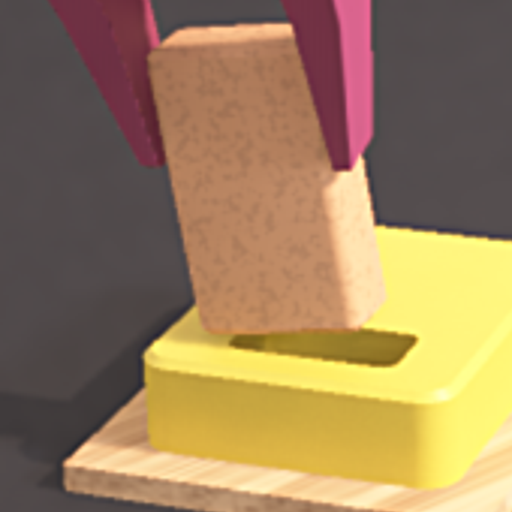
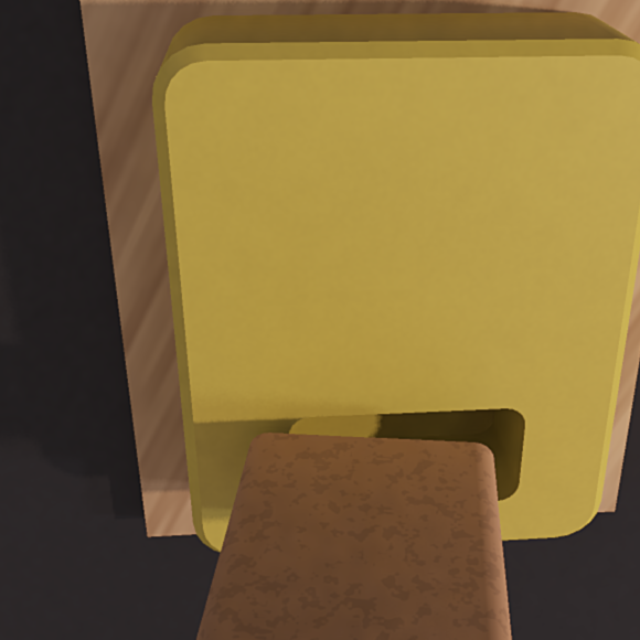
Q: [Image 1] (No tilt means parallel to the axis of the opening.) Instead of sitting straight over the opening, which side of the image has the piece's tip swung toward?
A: Right

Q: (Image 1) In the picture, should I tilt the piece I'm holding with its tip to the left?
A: Yes

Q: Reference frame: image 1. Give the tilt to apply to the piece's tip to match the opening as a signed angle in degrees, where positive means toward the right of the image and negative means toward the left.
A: -8°

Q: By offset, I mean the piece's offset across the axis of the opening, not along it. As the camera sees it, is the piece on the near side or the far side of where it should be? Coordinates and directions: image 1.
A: the far side

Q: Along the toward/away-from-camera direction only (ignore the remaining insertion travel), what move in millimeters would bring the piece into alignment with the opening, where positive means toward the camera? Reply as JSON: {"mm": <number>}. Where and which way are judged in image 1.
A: {"mm": 1.7}

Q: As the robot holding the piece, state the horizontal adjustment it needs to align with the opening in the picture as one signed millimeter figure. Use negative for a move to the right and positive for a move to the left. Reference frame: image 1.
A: -4.1 mm

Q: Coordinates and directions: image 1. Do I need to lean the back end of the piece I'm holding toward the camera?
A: Yes.
